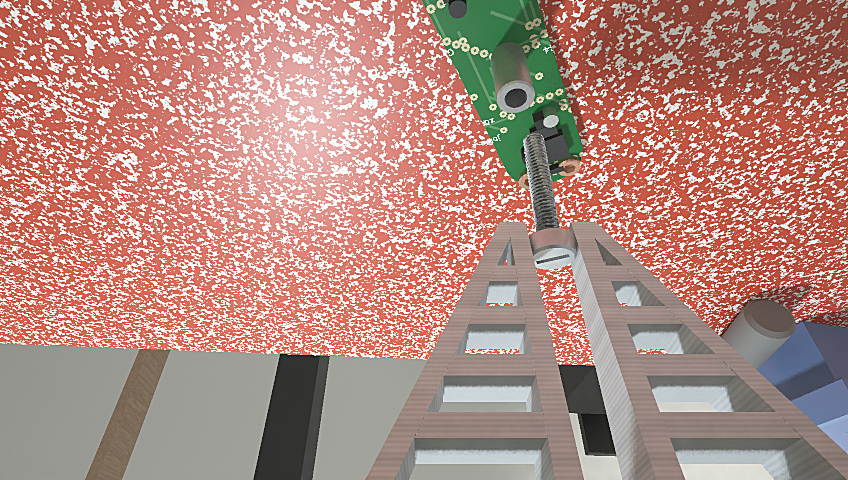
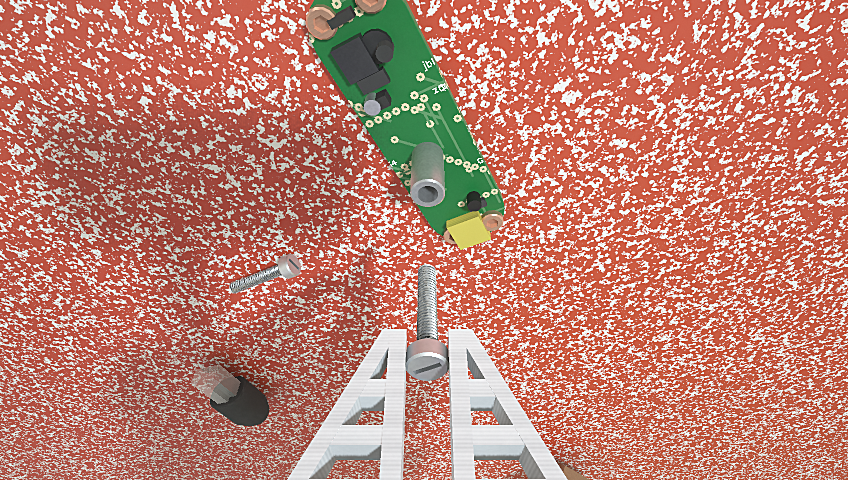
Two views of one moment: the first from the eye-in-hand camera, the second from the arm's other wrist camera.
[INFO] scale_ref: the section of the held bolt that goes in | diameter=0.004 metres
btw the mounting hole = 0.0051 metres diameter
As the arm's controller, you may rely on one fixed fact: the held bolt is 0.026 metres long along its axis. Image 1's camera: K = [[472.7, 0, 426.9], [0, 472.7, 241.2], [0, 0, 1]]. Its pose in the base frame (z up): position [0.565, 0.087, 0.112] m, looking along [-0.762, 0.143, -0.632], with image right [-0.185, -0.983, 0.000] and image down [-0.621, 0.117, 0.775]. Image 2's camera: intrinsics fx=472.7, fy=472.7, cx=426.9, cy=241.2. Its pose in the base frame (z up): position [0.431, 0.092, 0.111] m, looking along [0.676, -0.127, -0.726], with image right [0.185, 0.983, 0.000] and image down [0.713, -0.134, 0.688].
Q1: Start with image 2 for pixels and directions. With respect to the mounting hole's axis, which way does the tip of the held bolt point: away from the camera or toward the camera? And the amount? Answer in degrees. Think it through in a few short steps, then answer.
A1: If it were straight, the held bolt would be seen about 47° from end-on
It's seen about 40° from end-on
Its tail end leans 47 - 40 = 7° toward the camera, so its tip points away from the camera
Answer: away, 7 degrees

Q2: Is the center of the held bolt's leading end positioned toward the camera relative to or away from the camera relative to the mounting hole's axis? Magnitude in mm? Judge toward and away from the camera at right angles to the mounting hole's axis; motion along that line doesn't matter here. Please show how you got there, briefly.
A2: Image 2: tip at (427, 270), mounting hole at (427, 194)
Image 1: tip at (533, 140), mounting hole at (515, 98)
Let g be the gap along the axis, d the offset away from image 2's camera, and s the offset to the right in image 2
s ≈ -0.2 mm
In image 2 it looks 16.4 mm out along the axis: 0.61 g + 0.79 d = 16.4
In image 1 it looks 8.3 mm out along the axis: 0.58 g - 0.78 d - 0.25 s = 8.3
Solving: g = 20.7 mm, d = 4.8 mm
Answer: away, 4.8 mm
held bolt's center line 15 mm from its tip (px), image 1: (543, 203)
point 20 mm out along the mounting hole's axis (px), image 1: (527, 157)
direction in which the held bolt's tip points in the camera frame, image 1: [0.00, -0.84, 0.54]
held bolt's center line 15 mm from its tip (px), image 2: (427, 321)
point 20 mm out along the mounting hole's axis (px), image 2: (427, 252)
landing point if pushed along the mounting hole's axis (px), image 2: (427, 209)
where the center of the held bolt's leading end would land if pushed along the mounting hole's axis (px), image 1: (519, 79)

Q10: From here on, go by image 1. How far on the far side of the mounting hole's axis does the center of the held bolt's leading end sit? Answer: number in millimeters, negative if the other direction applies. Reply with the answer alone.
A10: -4.5

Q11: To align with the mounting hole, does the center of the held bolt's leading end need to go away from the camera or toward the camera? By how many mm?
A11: away, 4.5 mm
